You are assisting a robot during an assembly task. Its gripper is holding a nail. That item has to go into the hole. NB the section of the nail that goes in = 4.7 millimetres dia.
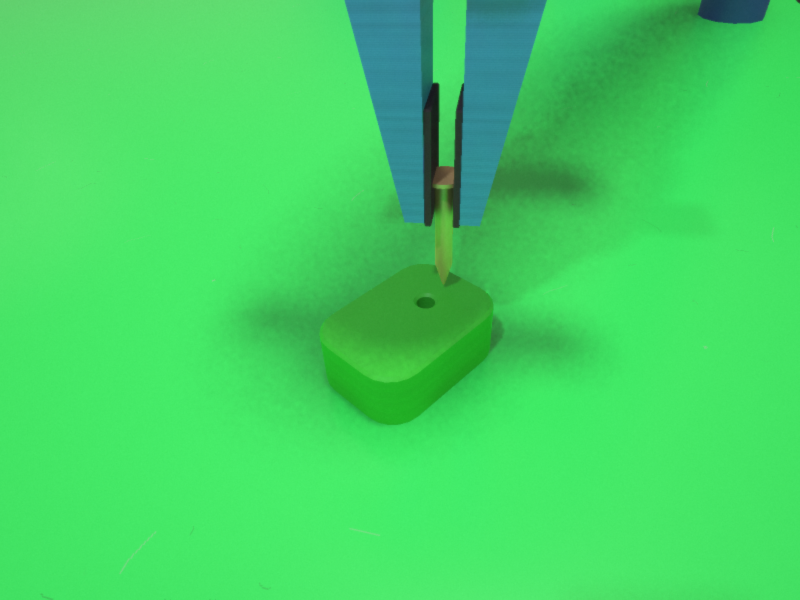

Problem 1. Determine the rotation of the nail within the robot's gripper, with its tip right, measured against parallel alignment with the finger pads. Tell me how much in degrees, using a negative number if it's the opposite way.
1

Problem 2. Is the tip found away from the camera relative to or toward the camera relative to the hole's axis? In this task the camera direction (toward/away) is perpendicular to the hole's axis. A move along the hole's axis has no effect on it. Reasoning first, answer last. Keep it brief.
Tip at (443, 283), hole at (425, 300)
Gap along the axis ≈ 1.7 mm
Pushed straight in, it lands at (443, 288)
Its miss has a component of 12.3 px away from the camera
Scale that way ≈ 2.25 px/mm
Offset = 12.3 / 2.25 = 5.5 mm
So: away

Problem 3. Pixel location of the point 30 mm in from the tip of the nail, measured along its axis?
(443, 187)

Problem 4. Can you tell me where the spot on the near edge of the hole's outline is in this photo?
(425, 306)

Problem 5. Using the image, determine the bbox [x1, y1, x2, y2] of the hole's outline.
[416, 294, 435, 306]

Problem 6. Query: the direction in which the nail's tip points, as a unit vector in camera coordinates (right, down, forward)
[0.05, 0.78, 0.62]
